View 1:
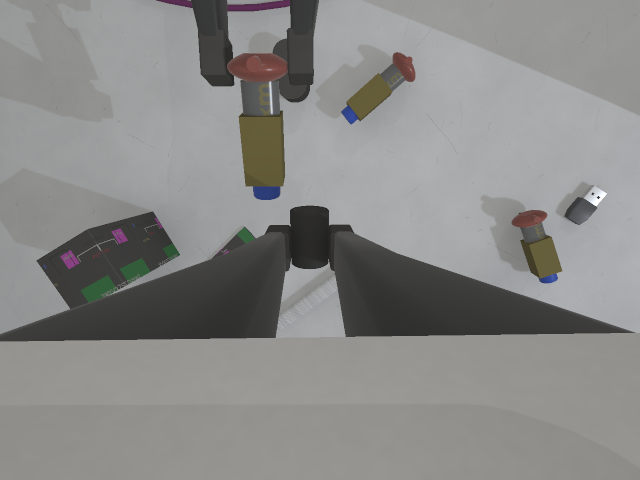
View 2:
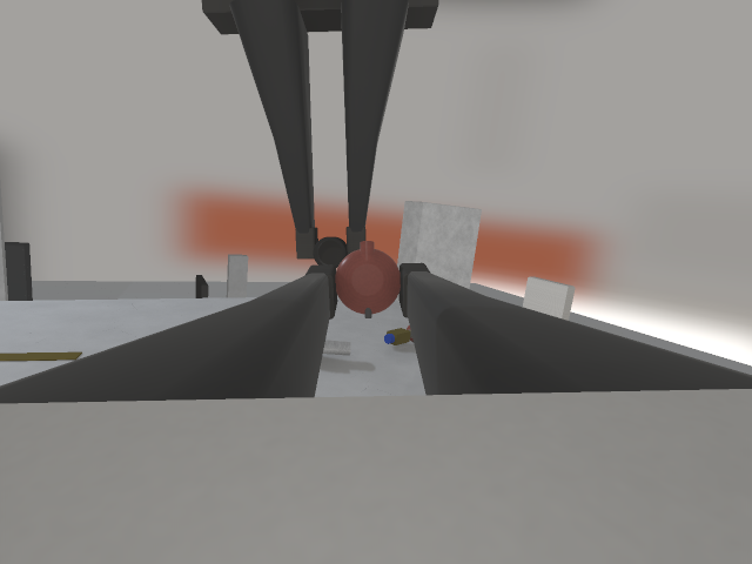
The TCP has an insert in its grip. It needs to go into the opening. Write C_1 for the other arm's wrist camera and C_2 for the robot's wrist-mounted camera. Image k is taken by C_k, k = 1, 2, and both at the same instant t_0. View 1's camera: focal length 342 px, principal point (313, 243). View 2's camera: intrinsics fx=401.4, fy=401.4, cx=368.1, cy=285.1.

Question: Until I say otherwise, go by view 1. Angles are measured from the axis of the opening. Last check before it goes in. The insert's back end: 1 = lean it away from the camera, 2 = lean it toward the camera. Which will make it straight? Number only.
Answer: 1
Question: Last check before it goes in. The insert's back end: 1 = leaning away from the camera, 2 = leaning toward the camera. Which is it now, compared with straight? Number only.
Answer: 2
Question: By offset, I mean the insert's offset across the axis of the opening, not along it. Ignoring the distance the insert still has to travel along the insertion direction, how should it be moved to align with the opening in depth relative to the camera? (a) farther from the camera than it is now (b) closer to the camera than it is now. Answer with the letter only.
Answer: b
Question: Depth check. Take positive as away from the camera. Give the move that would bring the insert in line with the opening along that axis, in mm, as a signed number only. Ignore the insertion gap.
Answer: -21.6
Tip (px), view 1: (267, 195)
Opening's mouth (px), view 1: (309, 209)
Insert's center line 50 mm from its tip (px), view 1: (259, 79)
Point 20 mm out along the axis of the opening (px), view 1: (308, 161)
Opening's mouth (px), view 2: (329, 253)
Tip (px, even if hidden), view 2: (370, 293)
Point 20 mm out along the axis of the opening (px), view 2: (325, 255)
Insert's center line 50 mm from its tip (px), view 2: (368, 282)
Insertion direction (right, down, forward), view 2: [0.01, -0.12, 0.99]
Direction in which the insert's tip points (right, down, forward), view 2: [0.02, 0.10, 0.99]
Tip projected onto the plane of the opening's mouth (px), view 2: (370, 292)
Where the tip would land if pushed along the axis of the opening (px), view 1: (267, 200)
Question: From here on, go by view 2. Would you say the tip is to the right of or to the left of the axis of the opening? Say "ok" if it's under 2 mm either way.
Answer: Right
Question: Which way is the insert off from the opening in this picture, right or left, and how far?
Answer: Right, 20.5 mm
